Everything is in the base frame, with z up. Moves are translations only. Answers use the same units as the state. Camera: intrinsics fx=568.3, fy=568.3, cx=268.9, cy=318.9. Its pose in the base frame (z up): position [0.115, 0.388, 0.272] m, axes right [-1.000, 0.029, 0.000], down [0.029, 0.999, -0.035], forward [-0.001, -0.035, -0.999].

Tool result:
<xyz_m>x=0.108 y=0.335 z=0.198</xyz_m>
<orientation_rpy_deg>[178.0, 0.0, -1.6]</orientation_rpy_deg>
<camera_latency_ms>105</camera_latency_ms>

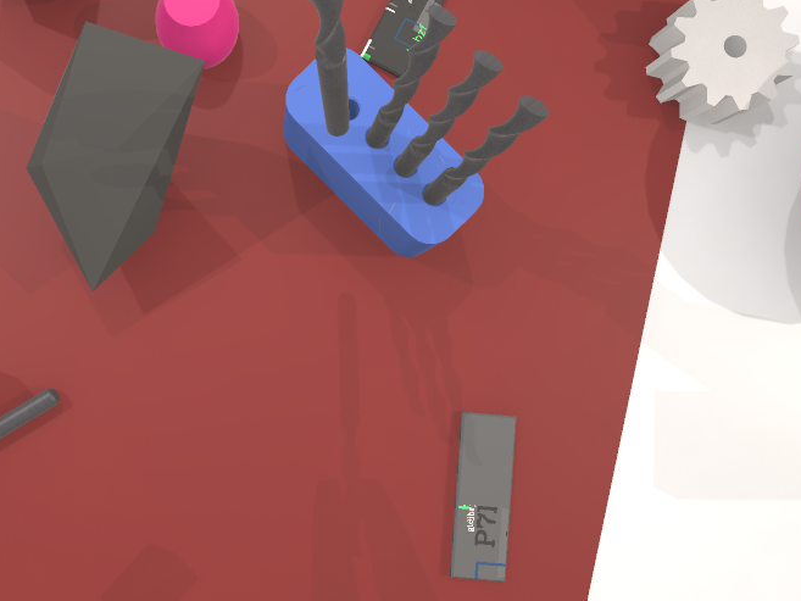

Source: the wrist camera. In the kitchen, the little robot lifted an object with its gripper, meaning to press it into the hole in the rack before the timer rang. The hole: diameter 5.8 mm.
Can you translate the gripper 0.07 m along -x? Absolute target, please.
x=0.038 y=0.335 z=0.198

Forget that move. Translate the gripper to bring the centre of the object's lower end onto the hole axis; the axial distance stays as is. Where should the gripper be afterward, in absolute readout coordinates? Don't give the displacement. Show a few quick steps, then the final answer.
Now at x=0.108 y=0.335 z=0.198
Move by x=-0.006 y=-0.012 z=0.000
x: 0.108 - 0.006 = 0.102
y: 0.335 - 0.012 = 0.323
z: 0.198 + 0.000 = 0.198
=> x=0.102 y=0.323 z=0.198

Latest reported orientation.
[178.0, 0.0, -1.6]
